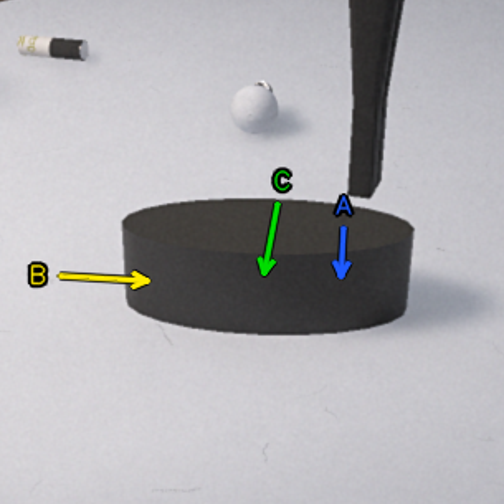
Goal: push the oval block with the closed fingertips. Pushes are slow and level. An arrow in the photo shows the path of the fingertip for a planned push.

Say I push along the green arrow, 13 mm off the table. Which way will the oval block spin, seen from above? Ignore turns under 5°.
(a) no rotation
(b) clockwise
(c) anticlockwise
a
